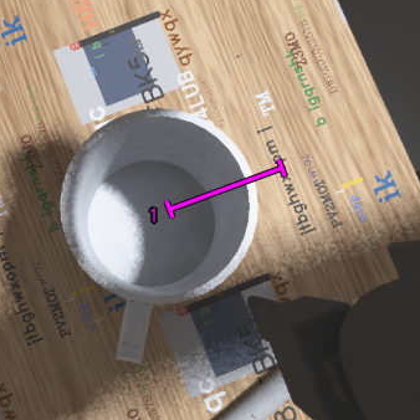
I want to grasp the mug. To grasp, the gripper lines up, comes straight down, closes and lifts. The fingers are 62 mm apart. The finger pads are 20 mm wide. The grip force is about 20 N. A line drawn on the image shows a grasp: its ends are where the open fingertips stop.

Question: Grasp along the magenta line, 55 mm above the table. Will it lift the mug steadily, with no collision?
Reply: Yes
